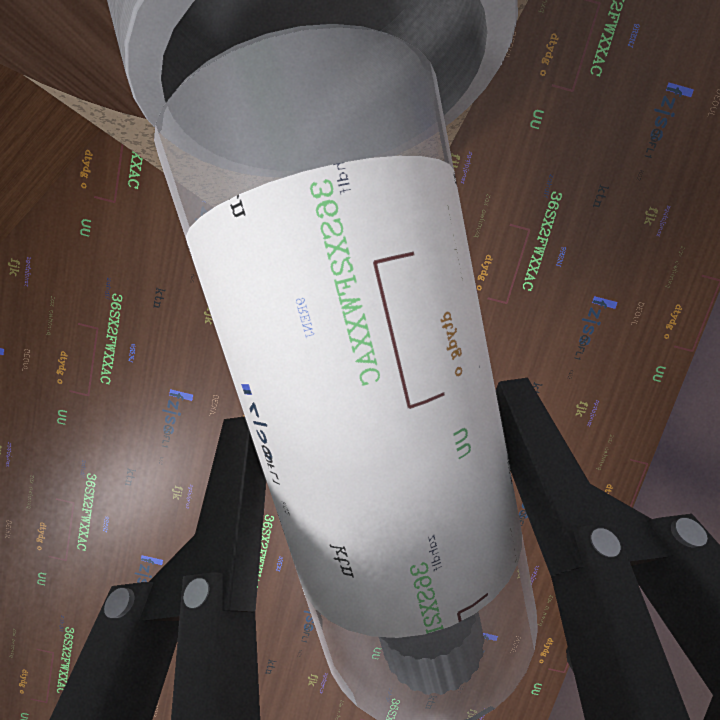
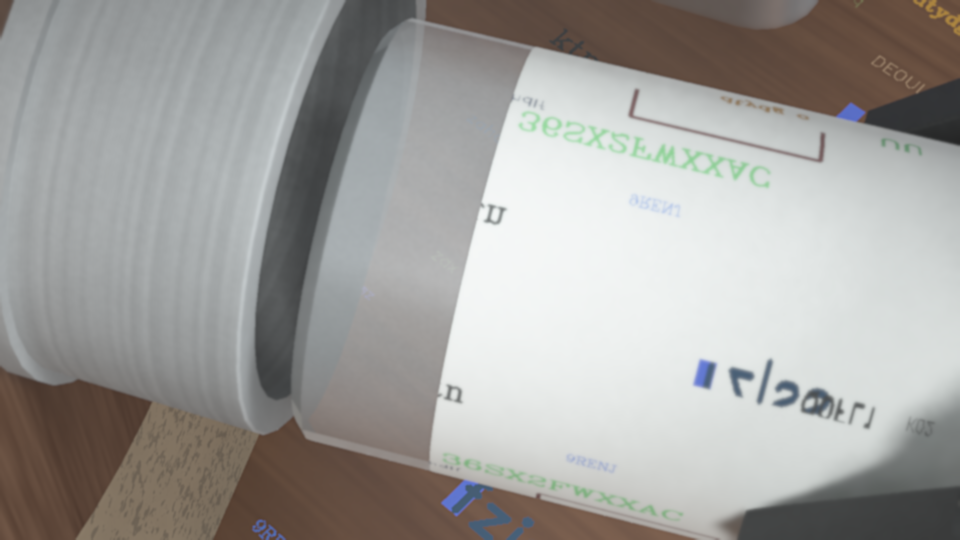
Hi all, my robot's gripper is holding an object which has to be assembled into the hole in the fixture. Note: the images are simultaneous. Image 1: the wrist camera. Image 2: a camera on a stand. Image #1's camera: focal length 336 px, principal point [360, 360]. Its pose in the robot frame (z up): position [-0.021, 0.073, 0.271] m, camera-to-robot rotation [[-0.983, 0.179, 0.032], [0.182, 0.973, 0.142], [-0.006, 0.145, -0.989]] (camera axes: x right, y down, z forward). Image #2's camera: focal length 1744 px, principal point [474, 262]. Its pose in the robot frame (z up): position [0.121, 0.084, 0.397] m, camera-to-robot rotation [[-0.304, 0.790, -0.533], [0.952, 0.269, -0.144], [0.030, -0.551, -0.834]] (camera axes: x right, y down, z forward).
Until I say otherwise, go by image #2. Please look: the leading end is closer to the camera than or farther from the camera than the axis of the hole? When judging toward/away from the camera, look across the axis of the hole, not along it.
closer
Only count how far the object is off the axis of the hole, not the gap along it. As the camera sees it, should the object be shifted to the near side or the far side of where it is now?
the far side
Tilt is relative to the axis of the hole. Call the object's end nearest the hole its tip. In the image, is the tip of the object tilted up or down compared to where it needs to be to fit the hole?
down
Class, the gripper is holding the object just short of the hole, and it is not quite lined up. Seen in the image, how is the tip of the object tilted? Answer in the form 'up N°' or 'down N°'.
down 2°
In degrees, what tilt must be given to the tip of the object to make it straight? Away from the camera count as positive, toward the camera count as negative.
+4°
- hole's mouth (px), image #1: [329, 103]
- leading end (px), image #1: [300, 130]
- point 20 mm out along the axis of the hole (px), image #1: [345, 192]
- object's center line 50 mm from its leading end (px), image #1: [353, 334]
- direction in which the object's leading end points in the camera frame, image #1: [-0.25, -0.95, -0.18]
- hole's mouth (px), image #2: [342, 177]
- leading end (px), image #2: [351, 227]
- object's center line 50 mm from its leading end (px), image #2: [682, 308]
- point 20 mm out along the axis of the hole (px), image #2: [468, 212]
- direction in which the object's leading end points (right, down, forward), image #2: [-0.97, -0.24, 0.08]
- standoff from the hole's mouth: 4 mm
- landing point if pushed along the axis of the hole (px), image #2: [323, 219]
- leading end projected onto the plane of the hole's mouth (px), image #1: [296, 111]
